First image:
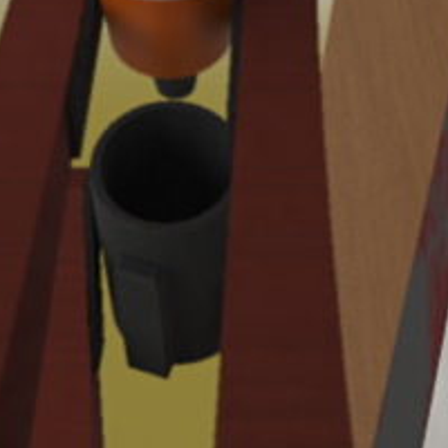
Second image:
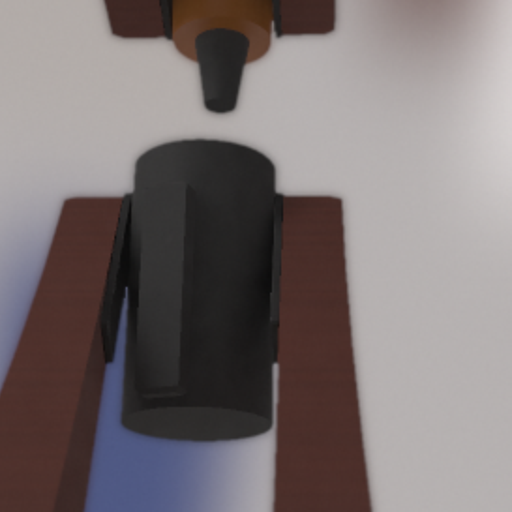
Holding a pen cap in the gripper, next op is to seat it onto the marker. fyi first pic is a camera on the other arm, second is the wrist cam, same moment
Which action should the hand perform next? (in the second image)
Swing the pen cap's tail end 2° towards the camera, pivoting on its leading end. Move the pen cap 1.5 mm right and 3.0 mm away from the camera. Then slide it straight on.
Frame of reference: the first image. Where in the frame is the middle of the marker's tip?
[175, 83]
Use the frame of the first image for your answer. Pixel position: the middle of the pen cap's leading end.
[167, 164]
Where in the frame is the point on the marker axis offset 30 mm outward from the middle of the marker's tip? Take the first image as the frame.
[188, 244]
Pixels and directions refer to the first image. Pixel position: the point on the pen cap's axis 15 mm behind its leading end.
[174, 237]
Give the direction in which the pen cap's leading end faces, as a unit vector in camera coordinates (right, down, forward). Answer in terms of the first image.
[-0.01, -0.64, -0.77]
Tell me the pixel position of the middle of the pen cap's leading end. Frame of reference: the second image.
[205, 167]
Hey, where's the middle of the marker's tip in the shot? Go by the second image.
[220, 106]
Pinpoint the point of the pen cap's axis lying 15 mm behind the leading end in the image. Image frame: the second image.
[201, 293]
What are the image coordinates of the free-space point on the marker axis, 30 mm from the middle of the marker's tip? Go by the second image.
[212, 348]
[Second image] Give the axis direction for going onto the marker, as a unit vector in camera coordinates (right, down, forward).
[0.01, -0.91, 0.42]
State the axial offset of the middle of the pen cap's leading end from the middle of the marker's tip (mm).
9.5 mm
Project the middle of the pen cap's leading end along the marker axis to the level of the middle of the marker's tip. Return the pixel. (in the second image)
[208, 93]
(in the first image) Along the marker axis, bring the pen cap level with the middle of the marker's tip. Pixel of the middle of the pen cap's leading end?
[162, 109]
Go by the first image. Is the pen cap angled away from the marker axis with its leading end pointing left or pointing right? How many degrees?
0°
